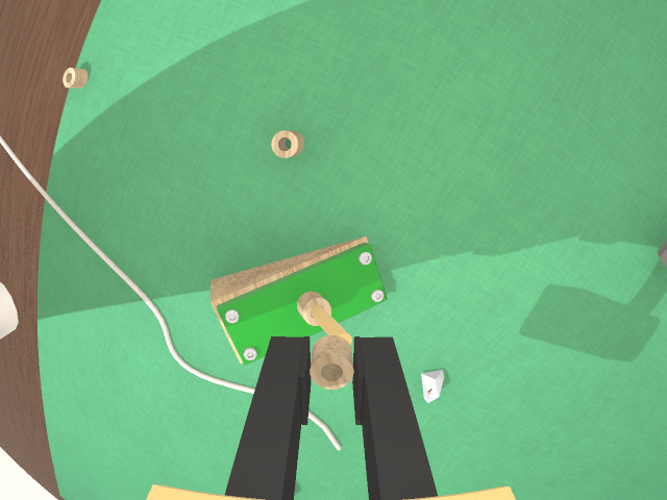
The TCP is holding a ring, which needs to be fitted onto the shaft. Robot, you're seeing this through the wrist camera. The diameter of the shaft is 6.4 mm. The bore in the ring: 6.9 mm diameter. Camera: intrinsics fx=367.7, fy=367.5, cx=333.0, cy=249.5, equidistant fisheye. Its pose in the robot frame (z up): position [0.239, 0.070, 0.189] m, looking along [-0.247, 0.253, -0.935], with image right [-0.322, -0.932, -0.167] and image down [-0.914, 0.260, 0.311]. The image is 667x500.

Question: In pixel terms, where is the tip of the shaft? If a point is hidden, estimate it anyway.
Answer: (344, 340)

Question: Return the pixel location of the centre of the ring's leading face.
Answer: (331, 352)

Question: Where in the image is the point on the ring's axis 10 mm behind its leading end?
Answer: (331, 368)

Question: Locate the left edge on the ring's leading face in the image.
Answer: (311, 351)

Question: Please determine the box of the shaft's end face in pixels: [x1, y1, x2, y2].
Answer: [336, 333, 352, 348]

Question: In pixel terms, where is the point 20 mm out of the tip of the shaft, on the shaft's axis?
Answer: (364, 362)

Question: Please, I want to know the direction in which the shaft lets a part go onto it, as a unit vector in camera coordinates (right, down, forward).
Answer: [-0.32, -0.14, 0.94]

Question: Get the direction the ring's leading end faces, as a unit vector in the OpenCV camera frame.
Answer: [0.00, -0.27, 0.96]

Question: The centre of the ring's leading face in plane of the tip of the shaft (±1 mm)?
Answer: No

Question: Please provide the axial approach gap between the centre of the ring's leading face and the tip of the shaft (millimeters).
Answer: 9.7 mm

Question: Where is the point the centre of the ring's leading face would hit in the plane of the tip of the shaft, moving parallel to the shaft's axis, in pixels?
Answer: (323, 341)

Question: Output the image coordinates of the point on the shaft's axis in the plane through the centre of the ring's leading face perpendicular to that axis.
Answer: (353, 350)

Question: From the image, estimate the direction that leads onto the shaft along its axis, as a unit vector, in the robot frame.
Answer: [0.00, 0.49, -0.87]

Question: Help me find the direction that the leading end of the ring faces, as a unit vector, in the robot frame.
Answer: [0.01, 0.17, -0.98]

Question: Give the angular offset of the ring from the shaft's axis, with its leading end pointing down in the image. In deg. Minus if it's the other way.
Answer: -7

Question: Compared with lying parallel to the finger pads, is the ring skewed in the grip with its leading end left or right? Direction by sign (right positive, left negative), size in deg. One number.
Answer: 0

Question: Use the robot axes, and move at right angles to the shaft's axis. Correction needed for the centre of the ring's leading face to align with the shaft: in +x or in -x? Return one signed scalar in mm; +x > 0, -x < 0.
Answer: -3.4

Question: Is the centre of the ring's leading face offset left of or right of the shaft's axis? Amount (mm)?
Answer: Left, 8.0 mm

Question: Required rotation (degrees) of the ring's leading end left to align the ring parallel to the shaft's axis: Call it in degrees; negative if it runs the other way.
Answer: +18

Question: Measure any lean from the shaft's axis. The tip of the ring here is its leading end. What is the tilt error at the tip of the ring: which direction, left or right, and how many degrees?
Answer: Right, 18°
